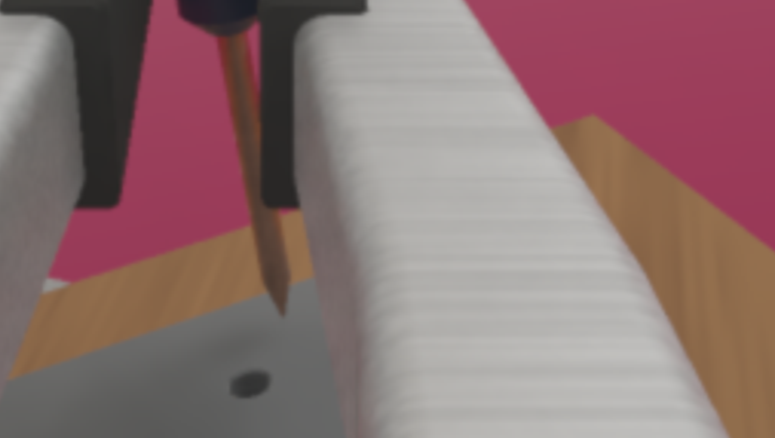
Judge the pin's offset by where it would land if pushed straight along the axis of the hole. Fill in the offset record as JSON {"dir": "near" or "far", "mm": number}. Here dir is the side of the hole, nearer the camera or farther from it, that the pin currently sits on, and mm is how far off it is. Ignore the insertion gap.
{"dir": "far", "mm": 7.0}
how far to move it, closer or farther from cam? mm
closer, 7.0 mm
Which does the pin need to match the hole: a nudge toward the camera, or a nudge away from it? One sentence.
It needs a nudge toward the camera.
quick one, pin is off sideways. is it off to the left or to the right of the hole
to the right
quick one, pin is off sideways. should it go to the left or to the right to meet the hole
to the left
